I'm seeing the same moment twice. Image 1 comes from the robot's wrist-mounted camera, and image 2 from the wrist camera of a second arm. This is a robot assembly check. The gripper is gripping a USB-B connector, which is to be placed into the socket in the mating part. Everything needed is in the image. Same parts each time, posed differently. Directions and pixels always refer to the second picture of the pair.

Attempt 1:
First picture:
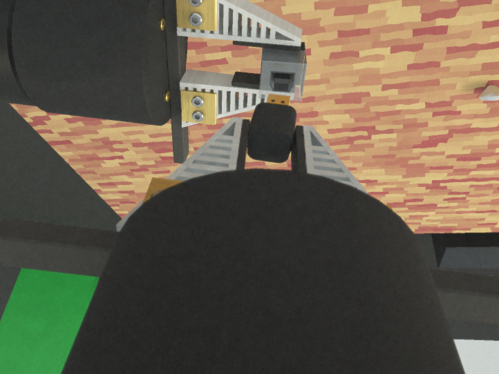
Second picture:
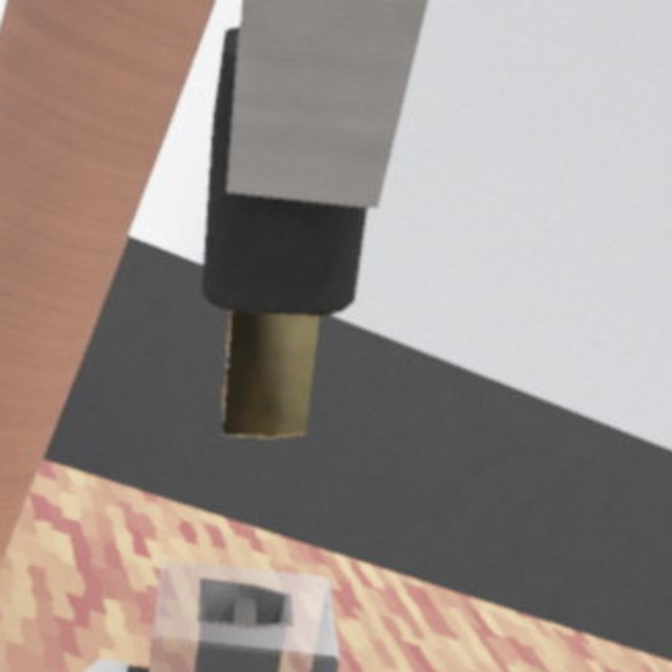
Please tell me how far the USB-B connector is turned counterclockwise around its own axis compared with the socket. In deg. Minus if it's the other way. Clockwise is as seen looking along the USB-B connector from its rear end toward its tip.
0

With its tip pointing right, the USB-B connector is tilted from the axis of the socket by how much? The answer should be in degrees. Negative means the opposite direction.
3

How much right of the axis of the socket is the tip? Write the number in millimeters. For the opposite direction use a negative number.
-1.0
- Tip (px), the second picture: (263, 419)
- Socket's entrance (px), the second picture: (245, 604)
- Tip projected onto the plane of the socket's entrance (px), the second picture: (235, 609)

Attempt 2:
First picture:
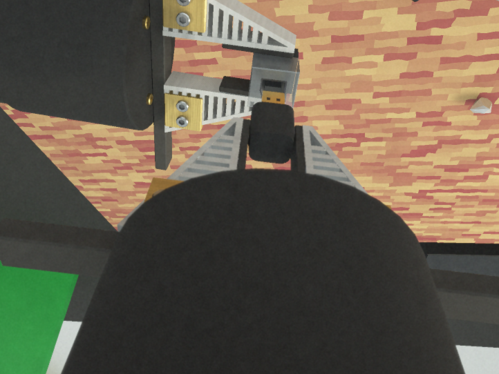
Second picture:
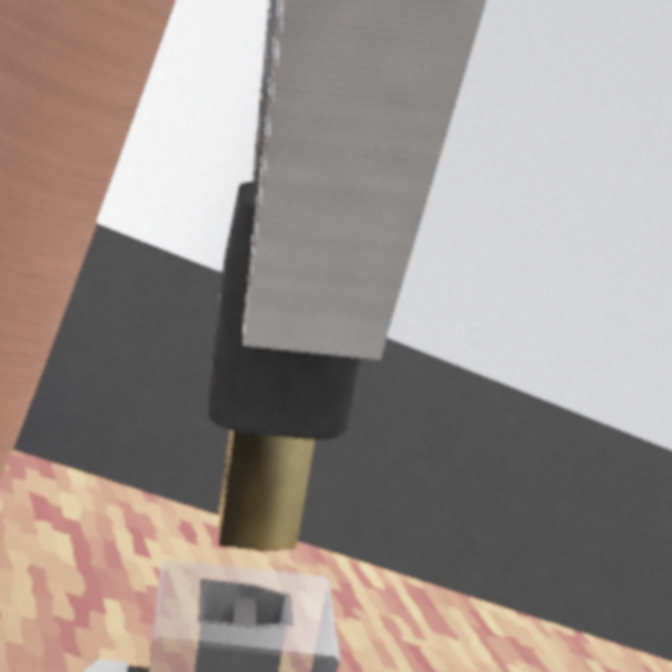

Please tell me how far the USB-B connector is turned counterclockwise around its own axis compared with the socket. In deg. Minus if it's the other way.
0

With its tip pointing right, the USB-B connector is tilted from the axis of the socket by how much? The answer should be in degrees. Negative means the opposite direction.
0

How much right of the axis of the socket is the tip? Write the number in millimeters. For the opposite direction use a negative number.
0.0
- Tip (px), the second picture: (256, 535)
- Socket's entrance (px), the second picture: (245, 604)
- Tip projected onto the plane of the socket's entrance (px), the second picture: (245, 604)

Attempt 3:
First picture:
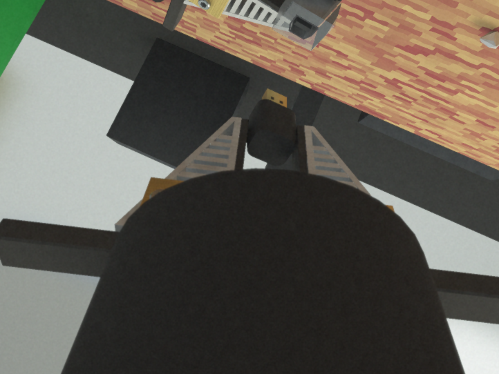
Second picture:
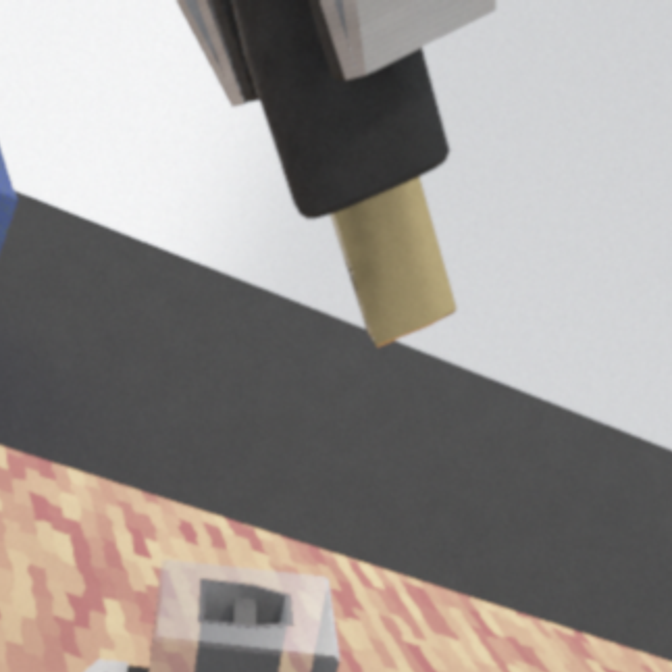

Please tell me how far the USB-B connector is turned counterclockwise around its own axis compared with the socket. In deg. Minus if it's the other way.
2

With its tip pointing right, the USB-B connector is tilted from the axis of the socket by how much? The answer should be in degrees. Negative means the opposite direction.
28

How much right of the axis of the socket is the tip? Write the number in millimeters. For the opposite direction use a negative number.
10.4
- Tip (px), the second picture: (411, 321)
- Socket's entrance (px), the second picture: (245, 604)
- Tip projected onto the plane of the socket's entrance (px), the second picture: (352, 611)
